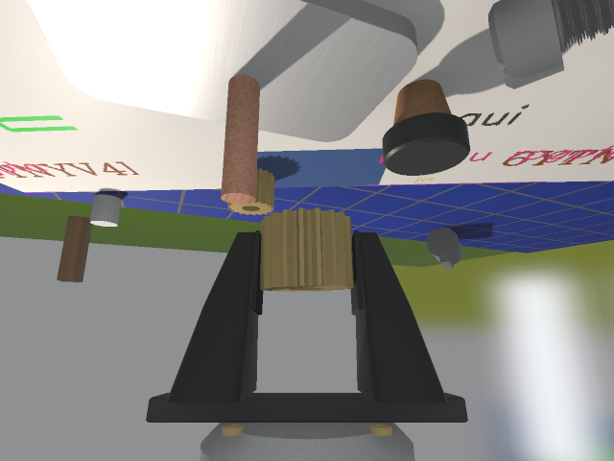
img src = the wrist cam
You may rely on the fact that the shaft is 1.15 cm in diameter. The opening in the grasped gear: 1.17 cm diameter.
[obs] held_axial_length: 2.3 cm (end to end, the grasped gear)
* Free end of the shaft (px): (238, 199)
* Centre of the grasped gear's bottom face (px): (306, 221)
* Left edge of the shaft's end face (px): (220, 198)
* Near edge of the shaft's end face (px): (236, 193)
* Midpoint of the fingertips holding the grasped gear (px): (306, 238)
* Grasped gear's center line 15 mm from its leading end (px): (307, 265)
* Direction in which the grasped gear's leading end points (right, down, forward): [-0.02, -0.97, 0.24]
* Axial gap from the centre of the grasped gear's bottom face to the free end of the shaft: 7 mm
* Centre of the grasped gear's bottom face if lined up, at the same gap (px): (237, 218)
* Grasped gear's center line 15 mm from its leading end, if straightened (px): (306, 265)
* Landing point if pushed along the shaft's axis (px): (306, 202)

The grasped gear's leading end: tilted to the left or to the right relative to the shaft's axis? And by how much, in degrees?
1 degree left
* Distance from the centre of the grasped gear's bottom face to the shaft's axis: 23 mm
